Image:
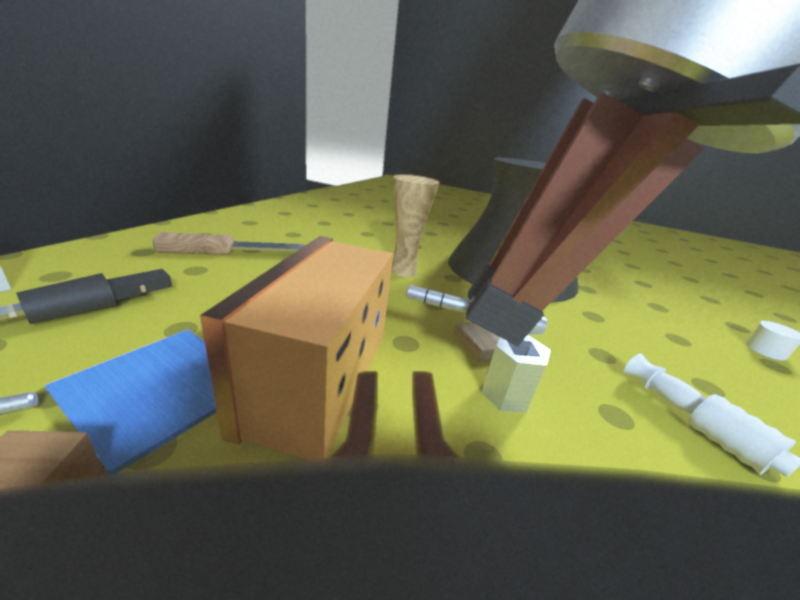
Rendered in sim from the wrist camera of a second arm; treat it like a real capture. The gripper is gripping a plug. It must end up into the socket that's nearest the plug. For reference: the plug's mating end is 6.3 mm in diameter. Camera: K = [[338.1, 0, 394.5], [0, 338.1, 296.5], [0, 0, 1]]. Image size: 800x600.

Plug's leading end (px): (406, 291)
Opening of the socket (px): (380, 288)
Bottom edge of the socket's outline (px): (379, 295)
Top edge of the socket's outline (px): (382, 281)
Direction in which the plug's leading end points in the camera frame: [-0.95, -0.25, 0.16]
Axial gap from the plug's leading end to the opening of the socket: 12.7 mm
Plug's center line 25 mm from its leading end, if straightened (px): (459, 302)
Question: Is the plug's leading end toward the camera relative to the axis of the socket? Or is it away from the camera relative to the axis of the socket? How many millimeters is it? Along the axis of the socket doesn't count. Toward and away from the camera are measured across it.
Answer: Hard to tell from this view: probably between 4.0 mm toward and 7.0 mm away. I'd look again from closer, or from another side.
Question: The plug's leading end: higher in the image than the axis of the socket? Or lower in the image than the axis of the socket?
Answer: Higher
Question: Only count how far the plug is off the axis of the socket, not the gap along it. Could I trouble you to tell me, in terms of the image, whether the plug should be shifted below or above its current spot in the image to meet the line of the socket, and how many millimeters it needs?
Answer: Below, 1.2 mm
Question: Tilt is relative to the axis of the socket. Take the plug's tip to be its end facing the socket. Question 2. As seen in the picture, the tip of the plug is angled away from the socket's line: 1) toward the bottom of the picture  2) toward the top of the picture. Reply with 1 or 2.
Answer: 2
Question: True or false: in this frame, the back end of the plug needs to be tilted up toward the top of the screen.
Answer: True
